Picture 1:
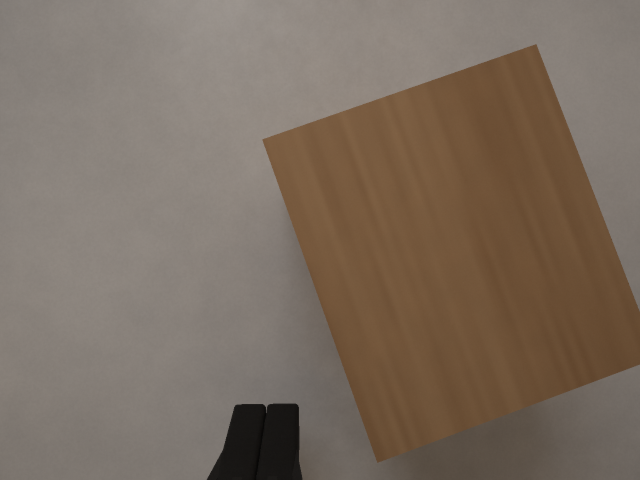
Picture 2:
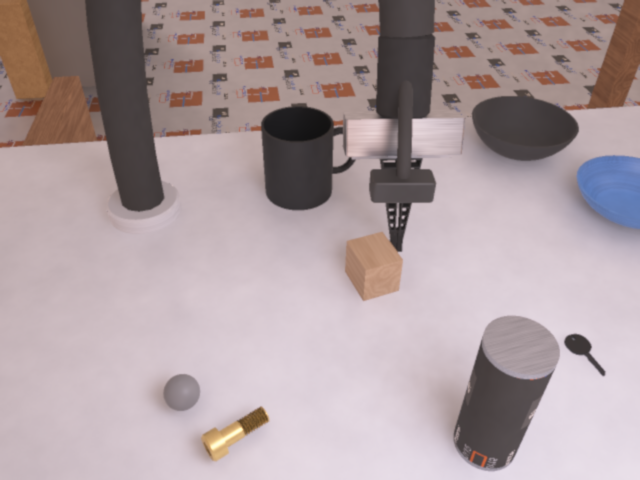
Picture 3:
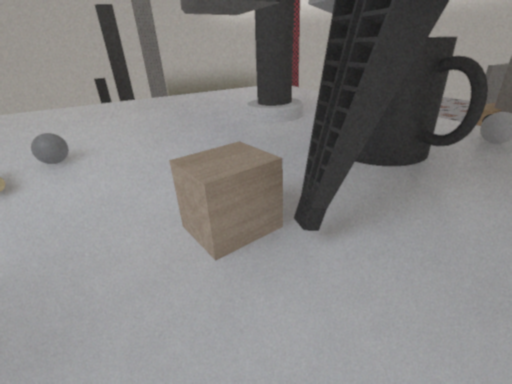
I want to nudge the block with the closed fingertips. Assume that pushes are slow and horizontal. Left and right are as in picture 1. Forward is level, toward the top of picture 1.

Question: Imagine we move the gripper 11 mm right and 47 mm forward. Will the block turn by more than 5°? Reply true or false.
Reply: true

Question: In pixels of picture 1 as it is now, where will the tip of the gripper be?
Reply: [319, 207]

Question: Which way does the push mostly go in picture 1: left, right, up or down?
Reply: up

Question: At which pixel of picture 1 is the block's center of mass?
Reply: [421, 252]

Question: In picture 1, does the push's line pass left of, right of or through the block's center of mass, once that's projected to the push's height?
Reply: Left of it
